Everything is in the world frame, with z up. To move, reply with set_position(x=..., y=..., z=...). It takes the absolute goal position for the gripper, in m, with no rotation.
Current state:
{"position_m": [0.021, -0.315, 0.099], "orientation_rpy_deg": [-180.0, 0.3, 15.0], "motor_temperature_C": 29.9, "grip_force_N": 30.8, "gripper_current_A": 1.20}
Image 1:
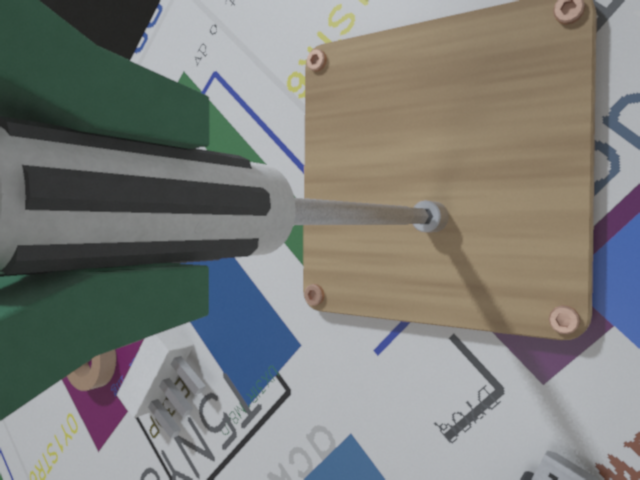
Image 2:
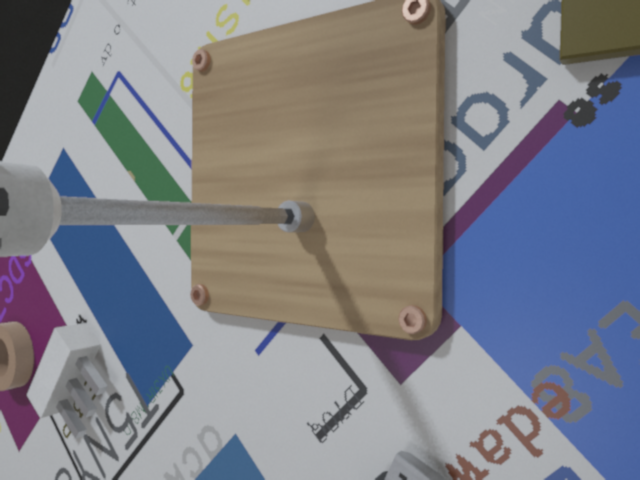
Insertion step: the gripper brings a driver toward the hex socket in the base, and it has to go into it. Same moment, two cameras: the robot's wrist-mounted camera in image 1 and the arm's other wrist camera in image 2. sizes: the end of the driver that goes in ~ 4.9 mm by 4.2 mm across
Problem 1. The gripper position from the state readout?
[0.021, -0.315, 0.099]
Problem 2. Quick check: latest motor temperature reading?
29.9 C
